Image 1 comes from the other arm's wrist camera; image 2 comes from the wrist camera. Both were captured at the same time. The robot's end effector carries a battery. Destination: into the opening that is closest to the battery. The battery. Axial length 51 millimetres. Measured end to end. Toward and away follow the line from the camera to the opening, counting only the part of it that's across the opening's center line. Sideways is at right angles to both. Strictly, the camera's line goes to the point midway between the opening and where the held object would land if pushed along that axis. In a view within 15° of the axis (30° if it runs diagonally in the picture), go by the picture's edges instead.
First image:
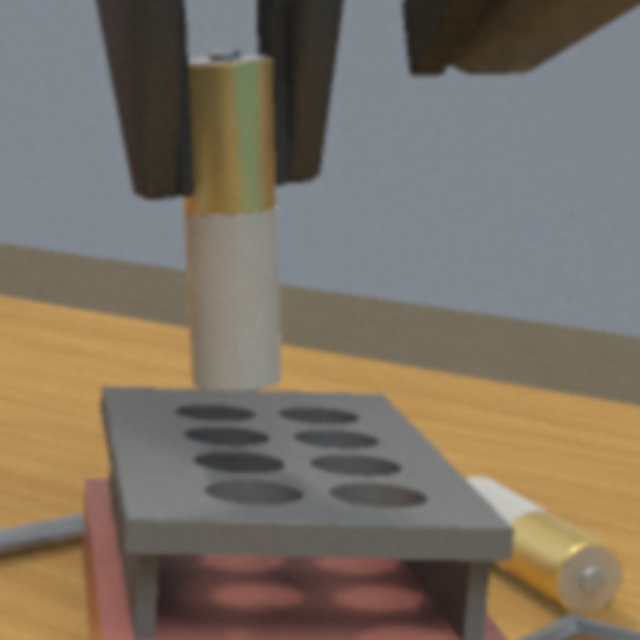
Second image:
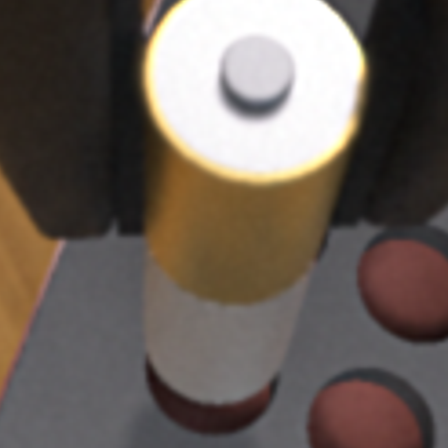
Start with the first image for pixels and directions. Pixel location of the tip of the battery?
[236, 382]
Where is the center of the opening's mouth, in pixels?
[239, 462]
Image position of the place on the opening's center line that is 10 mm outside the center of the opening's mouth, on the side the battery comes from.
[242, 401]
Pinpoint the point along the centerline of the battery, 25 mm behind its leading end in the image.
[230, 225]
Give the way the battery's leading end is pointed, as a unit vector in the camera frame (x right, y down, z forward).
[0.05, 0.96, 0.28]
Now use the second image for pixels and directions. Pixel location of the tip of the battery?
[216, 335]
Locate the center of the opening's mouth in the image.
[212, 370]
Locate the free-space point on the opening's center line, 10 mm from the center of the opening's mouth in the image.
[227, 340]
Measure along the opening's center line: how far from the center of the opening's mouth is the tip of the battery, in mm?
13.4 mm
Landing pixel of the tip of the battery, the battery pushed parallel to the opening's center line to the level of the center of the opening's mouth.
[197, 376]
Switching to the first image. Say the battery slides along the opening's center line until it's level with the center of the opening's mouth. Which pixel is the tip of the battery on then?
[232, 463]
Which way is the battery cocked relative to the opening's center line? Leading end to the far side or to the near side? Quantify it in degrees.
3° to the far side
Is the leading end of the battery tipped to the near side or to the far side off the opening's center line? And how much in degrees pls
3° to the far side
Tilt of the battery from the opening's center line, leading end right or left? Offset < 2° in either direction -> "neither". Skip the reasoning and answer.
Right
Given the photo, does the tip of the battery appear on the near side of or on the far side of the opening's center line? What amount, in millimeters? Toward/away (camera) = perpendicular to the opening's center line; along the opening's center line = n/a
1.4 mm to the near side
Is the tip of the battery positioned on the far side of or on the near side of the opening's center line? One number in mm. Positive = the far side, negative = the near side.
-1.4
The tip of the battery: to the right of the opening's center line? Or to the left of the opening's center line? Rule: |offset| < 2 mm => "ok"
ok
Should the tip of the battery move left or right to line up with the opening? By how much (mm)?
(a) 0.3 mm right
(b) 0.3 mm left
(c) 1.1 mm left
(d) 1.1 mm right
d
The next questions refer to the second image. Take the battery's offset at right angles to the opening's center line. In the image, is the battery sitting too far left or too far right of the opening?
Left
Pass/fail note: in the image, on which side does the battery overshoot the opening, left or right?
Left
